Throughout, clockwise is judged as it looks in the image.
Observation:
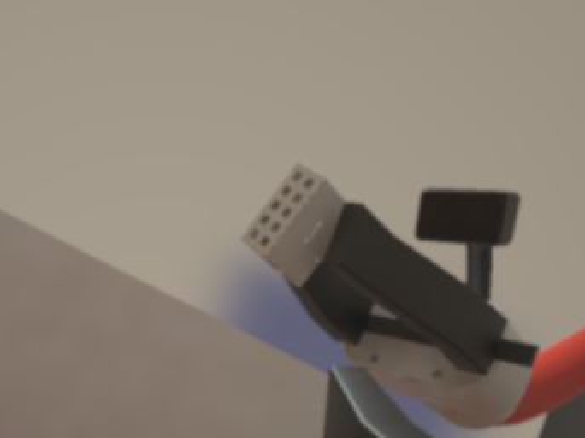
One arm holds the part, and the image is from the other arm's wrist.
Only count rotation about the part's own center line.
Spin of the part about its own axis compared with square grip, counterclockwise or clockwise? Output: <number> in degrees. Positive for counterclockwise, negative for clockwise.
-22
